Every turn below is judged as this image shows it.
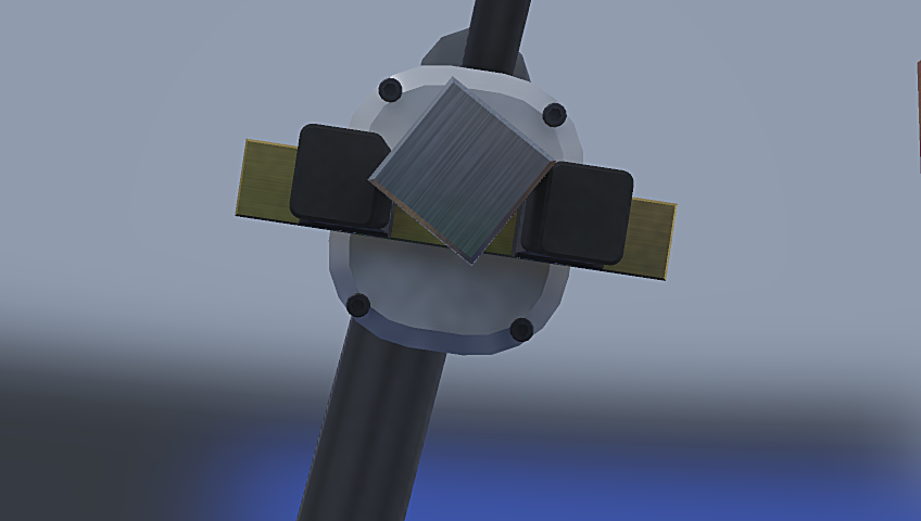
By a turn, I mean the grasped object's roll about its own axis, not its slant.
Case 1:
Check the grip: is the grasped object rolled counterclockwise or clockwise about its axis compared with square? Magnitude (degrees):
30.6° clockwise
